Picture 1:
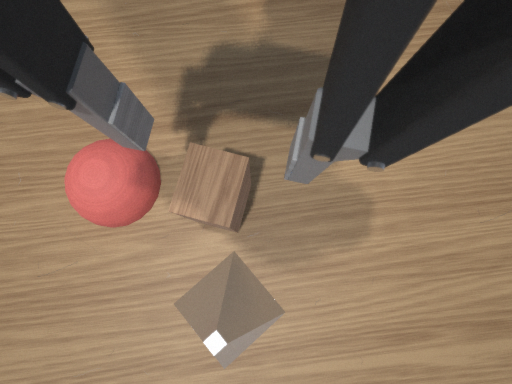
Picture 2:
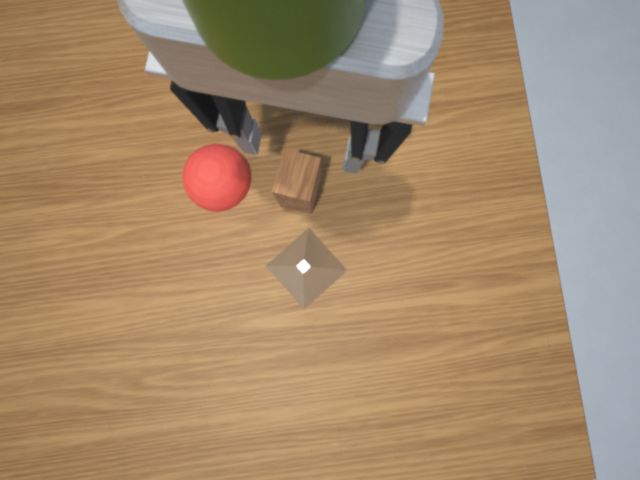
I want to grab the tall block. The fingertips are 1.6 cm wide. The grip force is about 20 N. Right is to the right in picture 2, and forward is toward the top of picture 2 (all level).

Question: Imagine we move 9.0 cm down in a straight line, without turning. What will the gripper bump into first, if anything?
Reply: The table
